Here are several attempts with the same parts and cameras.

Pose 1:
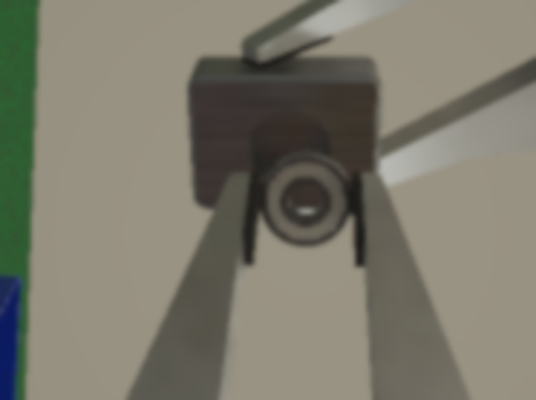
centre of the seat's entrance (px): [289, 149]
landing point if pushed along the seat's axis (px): [306, 148]
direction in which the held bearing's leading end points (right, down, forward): [0.01, -0.17, 0.99]

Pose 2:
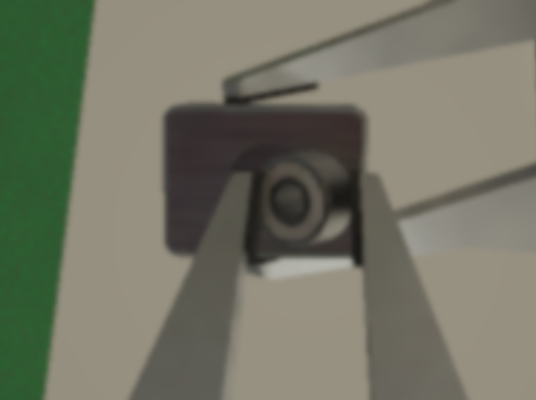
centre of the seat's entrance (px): [269, 187]
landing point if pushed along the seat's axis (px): [315, 190]
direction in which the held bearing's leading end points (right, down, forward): [0.55, -0.15, 0.82]

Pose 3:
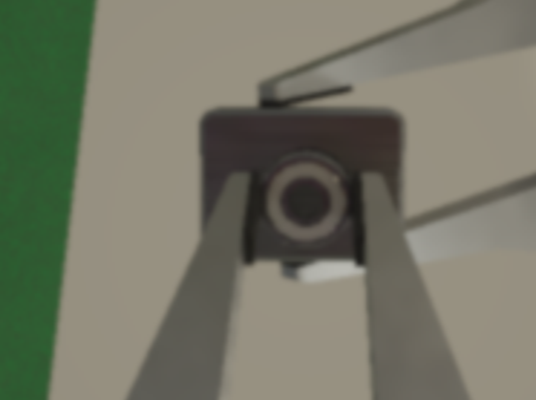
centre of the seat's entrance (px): [307, 190]
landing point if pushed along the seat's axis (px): [307, 190]
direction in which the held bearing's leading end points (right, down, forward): [0.01, -0.17, 0.99]

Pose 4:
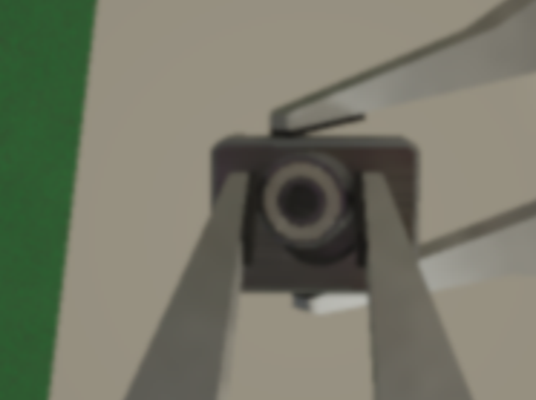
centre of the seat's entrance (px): [320, 222]
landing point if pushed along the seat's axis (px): [312, 193]
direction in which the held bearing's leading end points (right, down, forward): [0.23, -0.15, 0.96]
